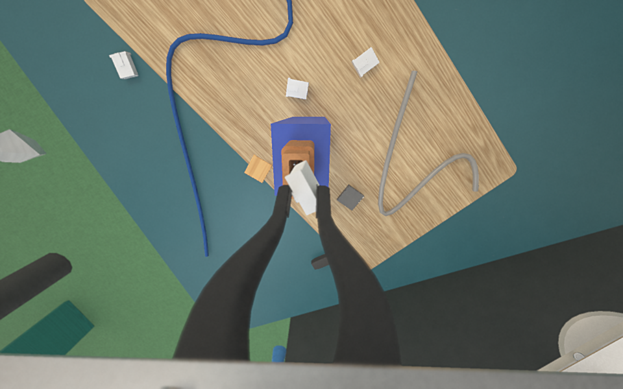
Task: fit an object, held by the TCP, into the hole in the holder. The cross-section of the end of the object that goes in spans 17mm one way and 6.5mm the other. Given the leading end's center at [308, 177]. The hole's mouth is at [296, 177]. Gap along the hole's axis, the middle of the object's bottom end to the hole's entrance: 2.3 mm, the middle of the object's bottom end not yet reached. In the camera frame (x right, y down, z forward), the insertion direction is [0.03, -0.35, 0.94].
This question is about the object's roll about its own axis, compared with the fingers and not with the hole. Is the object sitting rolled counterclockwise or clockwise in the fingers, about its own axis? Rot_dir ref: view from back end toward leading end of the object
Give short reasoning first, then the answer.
Across its leading end, its midline runs from [302, 180] to [314, 175]
Square in the fingers, that would run from [301, 177] to [315, 178]
So it's rolled about 28° counterclockwise
Final answer: Counterclockwise
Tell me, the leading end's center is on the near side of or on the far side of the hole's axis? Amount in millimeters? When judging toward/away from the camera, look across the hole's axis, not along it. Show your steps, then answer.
Leading end at [308, 177], hole at [296, 177]
Gap along the axis ≈ 2.3 mm
Pushed straight in, it lands at [308, 176]
Its miss has a component of 3.2 px to the near side
Scale that way ≈ 1.89 px/mm
Offset = 3.2 / 1.89 = 1.7 mm
Final answer: 1.7 mm to the near side
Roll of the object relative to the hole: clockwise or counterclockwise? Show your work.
Across its leading end, its midline runs from [302, 180] to [314, 175]
Matched to the hole, that would run from [301, 177] to [315, 178]
So it's rolled about 28° counterclockwise
Final answer: Counterclockwise
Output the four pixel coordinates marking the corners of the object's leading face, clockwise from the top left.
[294, 165], [306, 159], [322, 189], [310, 194]
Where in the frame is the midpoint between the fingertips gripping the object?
[304, 187]
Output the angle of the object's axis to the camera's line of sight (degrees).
17
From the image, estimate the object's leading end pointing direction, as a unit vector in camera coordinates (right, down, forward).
[0.08, -0.35, 0.93]
